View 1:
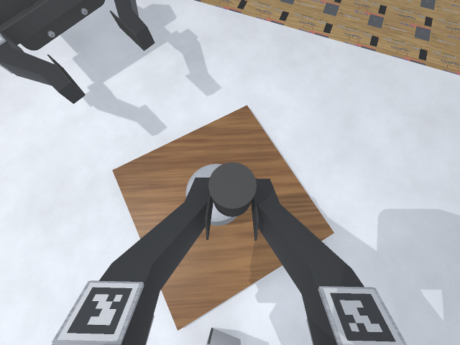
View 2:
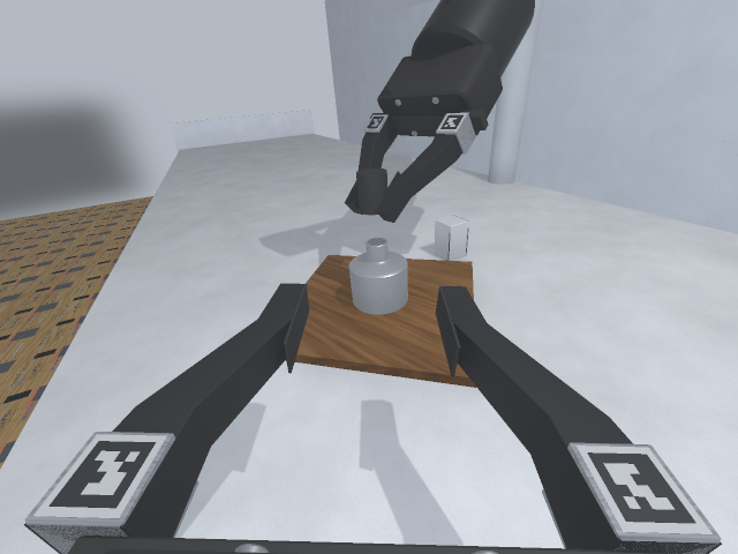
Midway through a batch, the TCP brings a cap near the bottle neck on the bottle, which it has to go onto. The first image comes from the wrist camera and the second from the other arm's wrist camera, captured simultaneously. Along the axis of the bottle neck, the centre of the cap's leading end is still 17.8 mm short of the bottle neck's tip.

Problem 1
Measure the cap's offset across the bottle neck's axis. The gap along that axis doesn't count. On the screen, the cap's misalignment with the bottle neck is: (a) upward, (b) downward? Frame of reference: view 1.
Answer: (b) downward

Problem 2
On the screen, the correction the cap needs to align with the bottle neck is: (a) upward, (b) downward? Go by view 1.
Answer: (a) upward

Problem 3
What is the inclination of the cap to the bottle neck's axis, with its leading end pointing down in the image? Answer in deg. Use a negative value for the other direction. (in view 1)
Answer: 0

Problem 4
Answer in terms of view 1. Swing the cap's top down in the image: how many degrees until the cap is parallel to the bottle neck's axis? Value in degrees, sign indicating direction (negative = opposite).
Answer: 0
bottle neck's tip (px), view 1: [213, 185]
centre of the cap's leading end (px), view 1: [232, 197]
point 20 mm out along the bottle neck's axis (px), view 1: [211, 176]
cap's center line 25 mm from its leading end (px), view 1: [232, 186]
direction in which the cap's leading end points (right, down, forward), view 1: [0.01, 0.32, 0.95]
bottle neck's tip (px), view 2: [376, 241]
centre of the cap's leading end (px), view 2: [374, 210]
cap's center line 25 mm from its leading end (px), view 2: [371, 175]
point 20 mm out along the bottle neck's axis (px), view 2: [374, 215]
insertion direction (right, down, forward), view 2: [0.07, 0.87, 0.49]
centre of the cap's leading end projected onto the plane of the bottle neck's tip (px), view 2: [375, 232]
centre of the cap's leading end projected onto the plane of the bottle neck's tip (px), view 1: [232, 203]

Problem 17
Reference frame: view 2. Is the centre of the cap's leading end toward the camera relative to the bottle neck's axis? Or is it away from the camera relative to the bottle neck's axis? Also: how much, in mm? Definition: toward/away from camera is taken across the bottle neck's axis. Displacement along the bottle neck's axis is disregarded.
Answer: away, 17 mm

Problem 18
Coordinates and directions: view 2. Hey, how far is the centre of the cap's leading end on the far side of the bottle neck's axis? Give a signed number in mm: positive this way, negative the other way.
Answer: +17
